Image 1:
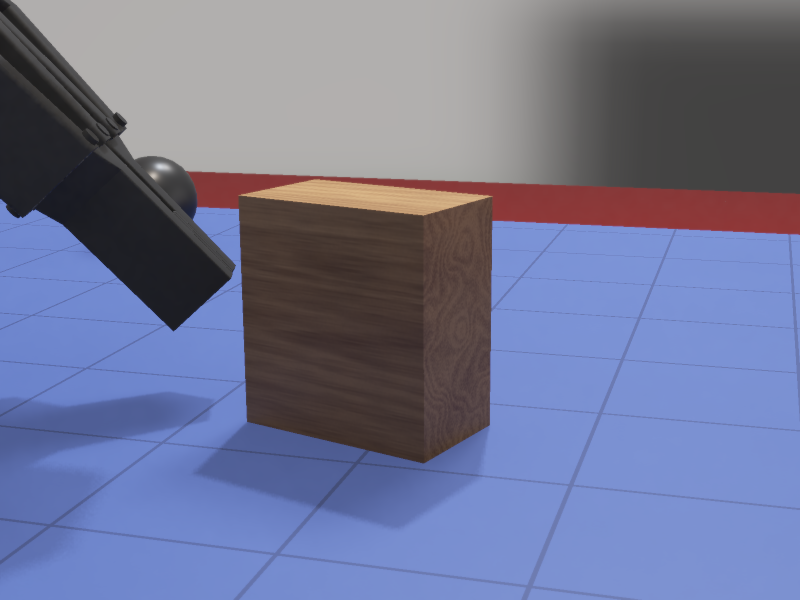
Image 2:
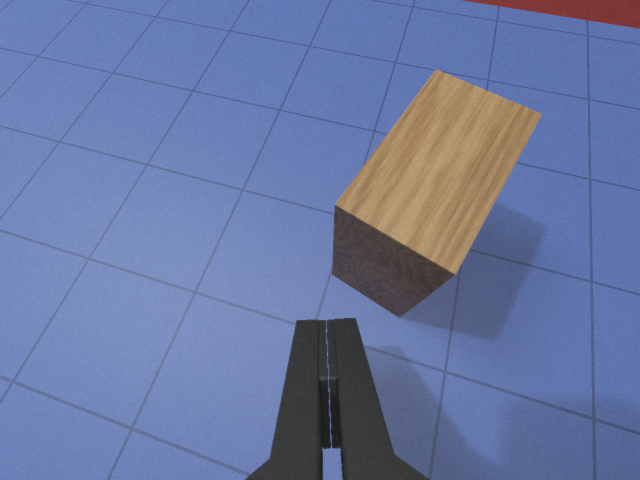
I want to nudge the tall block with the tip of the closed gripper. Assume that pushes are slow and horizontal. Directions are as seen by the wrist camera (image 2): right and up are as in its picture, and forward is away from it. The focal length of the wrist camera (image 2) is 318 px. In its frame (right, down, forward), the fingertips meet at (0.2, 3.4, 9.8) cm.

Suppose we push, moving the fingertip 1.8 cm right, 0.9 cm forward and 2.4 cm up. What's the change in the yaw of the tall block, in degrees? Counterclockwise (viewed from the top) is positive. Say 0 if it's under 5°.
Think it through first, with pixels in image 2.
The push goes from (327, 350) to (378, 270).
In image 2, it goes mostly up.
The center of mass is at (415, 211). Projected to the push's height, it's at (412, 215).
The push's line passes through the center of mass.
Pushing up, through the center of mass, slides it with almost no turn.
Answer: 0
